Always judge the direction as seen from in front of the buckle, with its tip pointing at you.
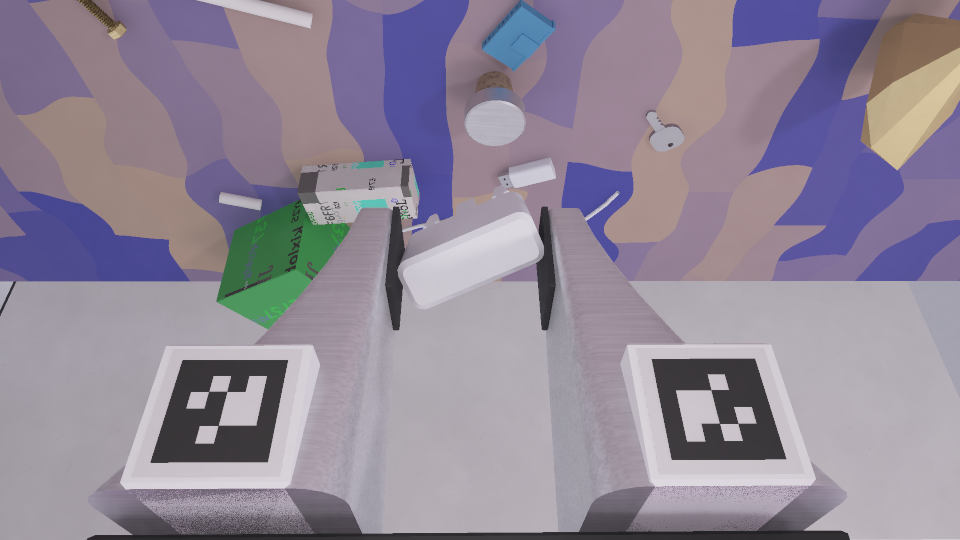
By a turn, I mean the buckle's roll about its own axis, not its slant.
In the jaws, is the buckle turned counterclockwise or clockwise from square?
Clockwise
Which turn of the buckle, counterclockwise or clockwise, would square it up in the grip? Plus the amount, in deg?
24° counterclockwise
